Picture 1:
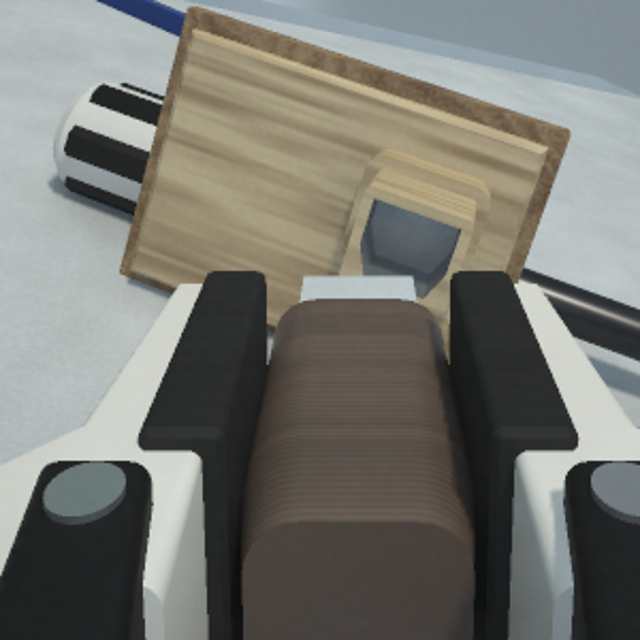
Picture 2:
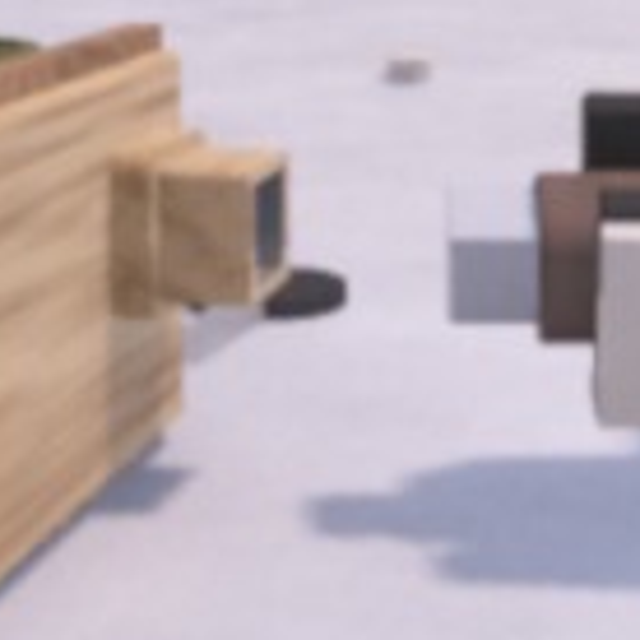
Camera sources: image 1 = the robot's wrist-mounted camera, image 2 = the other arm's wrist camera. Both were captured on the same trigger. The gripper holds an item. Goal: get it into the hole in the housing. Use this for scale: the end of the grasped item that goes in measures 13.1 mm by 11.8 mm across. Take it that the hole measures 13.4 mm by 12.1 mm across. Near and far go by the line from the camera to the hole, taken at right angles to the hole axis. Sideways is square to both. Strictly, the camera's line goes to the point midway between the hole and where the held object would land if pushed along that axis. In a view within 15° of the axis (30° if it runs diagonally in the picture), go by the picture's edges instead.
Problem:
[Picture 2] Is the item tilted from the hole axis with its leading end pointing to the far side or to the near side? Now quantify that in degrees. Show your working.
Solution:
If it were straight, the item would be seen about 79° from end-on
It's seen about 90° from end-on
Its rear end leans 90 - 79 = 11° to the far side, so its leading end points to the near side
=> 11° to the near side
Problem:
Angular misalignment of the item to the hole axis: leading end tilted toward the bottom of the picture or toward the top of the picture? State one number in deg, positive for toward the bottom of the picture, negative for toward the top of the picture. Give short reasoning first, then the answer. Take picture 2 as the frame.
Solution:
Leading end at (448, 257)
10 mm back along its center line: (538, 257)
If it were straight, that would be at (537, 262)
The difference has a component of 4.9 px toward the top of the picture
At about 9.11 px/mm, that's 4.9 / 9.11 = 0.5 mm
Its rear end leans asin(0.5 / 10) = 3° that way, so its leading end points toward the bottom of the picture
=> +3
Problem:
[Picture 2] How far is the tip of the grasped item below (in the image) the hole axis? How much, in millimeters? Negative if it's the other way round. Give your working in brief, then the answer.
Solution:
Leading end at (448, 257), hole at (270, 226)
Gap along the axis ≈ 21.1 mm
Pushed straight in, it lands at (264, 248)
Its miss has a component of 21.6 px toward the bottom of the picture
Scale that way ≈ 8.86 px/mm
Offset = 21.6 / 8.86 = 2.4 mm
=> +2.4
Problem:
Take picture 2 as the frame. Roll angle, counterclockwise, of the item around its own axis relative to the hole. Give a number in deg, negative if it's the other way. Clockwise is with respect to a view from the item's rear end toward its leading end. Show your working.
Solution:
Across its leading end, its midline runs from (448, 210) to (448, 304)
Matched to the hole, that would run from (448, 205) to (448, 309)
So it's rolled about 17° counterclockwise
=> +17
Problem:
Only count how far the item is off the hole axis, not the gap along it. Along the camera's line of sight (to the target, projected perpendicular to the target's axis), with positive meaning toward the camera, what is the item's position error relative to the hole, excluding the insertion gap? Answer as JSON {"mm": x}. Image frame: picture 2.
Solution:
{"mm": 1.9}
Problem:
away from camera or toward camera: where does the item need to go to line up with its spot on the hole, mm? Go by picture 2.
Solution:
away from camera, 1.9 mm
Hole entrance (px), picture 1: (405, 251)
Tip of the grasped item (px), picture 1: (358, 320)
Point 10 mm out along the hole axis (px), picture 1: (395, 277)
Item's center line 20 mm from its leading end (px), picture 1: (358, 422)
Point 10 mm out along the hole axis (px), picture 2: (355, 231)
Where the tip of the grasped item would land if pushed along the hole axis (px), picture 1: (385, 257)
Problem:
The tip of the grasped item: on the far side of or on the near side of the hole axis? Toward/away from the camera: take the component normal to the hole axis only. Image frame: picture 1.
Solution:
Far side
